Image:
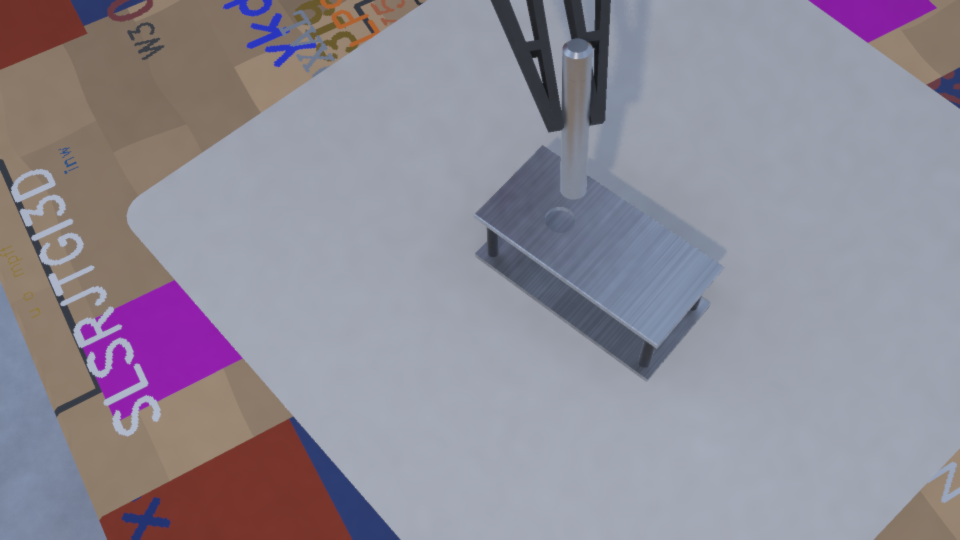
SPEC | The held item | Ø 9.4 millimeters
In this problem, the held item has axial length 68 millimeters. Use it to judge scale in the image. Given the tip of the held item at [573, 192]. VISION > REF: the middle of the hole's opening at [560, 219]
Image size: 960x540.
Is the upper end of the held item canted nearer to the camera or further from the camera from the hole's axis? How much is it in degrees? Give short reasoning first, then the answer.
Leading end at [573, 192]
50 mm back along its center line: [576, 88]
If it were straight, that would be at [582, 107]
The difference has a component of 19.1 px further from the camera
At about 2.48 px/mm, that's 19.1 / 2.48 = 7.7 mm
Its upper end leans asin(7.7 / 50) = 9° that way, so its leading end points nearer to the camera
So: further, 9°
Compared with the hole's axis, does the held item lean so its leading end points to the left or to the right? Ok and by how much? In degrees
right, 3°
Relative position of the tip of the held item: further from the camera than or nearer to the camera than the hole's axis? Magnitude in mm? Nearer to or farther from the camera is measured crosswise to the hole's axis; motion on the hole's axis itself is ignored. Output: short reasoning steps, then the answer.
Leading end at [573, 192], hole at [560, 219]
Gap along the axis ≈ 43.0 mm
Pushed straight in, it lands at [566, 251]
Its miss has a component of 30.8 px nearer to the camera
Scale that way ≈ 2.16 px/mm
Offset = 30.8 / 2.16 = 14.3 mm
So: nearer, 14.3 mm
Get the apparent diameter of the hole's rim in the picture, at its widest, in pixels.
31 px
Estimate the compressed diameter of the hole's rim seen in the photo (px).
26 px
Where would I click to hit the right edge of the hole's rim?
[575, 221]
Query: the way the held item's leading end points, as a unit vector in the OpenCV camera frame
[0.05, 0.61, 0.79]
